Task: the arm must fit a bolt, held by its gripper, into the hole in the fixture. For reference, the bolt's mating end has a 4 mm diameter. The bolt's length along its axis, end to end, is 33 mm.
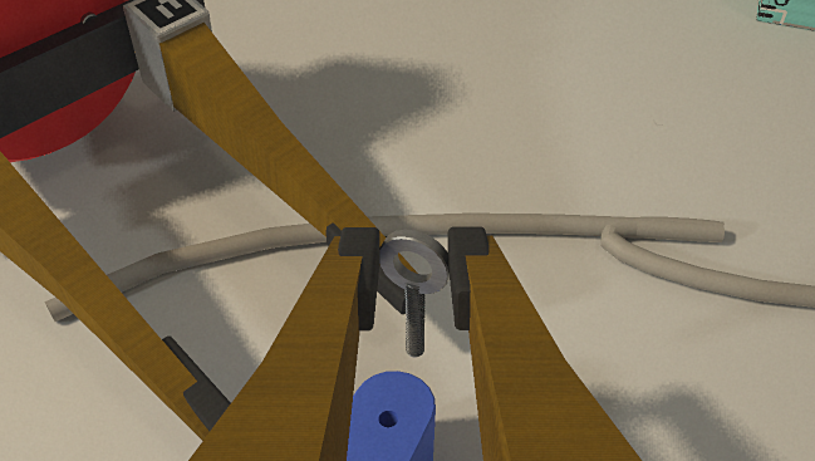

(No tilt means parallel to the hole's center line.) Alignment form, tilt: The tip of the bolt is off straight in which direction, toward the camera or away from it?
The tip is off straight by 2° toward the camera.
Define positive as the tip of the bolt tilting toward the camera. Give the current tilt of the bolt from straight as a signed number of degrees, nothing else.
2
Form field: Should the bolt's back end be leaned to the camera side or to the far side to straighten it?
The back end should be leaned 2° to the camera side.
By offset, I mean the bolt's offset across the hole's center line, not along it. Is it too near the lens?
No
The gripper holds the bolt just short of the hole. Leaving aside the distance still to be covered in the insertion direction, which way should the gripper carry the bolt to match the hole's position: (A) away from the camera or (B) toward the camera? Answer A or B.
B
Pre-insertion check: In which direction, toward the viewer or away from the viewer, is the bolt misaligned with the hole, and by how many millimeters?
Away from the viewer, 10.0 mm
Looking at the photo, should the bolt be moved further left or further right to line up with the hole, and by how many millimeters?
Further left, 5.8 mm
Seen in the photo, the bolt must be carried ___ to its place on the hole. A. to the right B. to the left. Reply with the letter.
B
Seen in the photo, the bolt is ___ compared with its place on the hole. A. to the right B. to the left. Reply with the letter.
A
